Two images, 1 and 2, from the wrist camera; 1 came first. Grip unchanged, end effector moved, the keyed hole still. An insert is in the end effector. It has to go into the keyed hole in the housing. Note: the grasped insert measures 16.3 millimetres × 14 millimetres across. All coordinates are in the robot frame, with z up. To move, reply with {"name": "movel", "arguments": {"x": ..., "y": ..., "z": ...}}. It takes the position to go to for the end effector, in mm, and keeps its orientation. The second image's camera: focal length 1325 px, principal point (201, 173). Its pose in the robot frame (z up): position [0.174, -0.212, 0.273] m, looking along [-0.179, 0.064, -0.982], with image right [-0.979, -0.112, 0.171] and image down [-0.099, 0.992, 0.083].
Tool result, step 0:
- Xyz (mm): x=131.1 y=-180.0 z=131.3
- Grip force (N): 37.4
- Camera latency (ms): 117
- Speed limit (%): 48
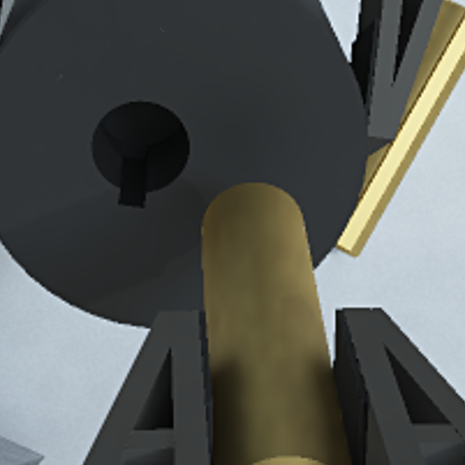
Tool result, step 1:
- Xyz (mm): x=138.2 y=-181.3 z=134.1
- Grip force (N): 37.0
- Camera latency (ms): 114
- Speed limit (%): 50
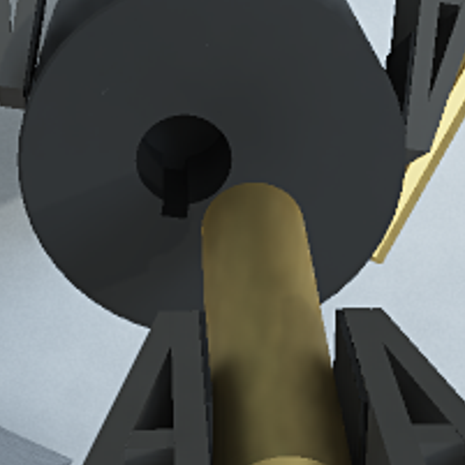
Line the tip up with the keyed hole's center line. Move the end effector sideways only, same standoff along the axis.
{"name": "movel", "arguments": {"x": 147.5, "y": -183.1, "z": 133.7}}

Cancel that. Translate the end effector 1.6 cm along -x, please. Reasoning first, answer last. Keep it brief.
Now at x=138.2 y=-181.3 z=134.1
Move by x=-16.0 y=0.0 z=0.0
x: 138.2 - 16.0 = 122.2
y: -181.3 + 0.0 = -181.3
z: 134.1 + 0.0 = 134.1
Answer: {"name": "movel", "arguments": {"x": 122.2, "y": -181.3, "z": 134.1}}

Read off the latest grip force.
37.0 N

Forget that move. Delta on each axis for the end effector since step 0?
x=7.1 y=-1.3 z=2.8
